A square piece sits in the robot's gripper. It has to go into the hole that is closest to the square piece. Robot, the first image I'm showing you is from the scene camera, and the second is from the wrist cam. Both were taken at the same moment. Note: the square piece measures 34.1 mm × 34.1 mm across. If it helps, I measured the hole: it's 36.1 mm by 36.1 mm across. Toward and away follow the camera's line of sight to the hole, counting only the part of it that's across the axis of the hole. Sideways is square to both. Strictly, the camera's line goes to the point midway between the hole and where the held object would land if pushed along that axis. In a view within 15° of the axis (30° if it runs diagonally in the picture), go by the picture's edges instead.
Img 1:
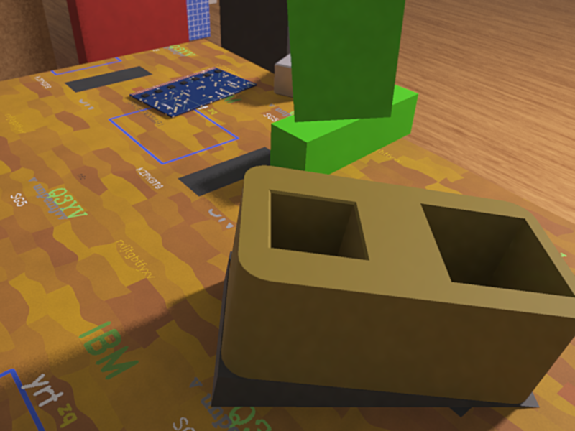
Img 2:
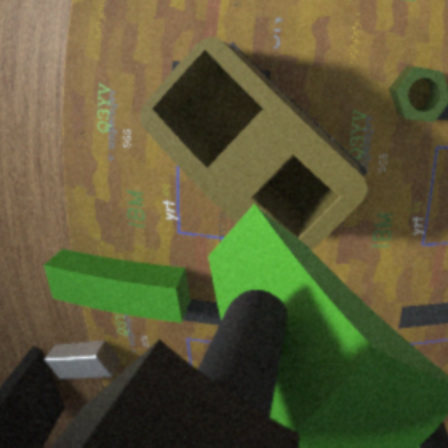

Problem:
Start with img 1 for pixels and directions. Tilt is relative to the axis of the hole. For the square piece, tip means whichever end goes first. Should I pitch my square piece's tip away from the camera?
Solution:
No.

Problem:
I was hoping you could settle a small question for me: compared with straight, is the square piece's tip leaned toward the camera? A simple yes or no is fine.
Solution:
No

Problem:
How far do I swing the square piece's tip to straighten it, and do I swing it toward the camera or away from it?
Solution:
18°, toward the camera

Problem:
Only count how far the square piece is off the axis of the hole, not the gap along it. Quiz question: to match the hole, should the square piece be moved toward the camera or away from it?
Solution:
Toward it

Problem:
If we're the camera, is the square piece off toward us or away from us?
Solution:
away from us

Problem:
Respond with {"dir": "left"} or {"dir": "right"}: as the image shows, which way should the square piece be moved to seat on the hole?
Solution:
{"dir": "right"}

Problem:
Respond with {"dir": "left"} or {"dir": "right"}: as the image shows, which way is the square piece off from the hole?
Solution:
{"dir": "left"}

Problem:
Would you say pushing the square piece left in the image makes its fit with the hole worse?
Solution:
Yes

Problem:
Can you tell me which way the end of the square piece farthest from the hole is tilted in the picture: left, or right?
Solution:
Left

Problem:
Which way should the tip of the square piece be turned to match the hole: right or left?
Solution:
Left

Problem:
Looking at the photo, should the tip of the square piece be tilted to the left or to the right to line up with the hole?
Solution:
To the left.
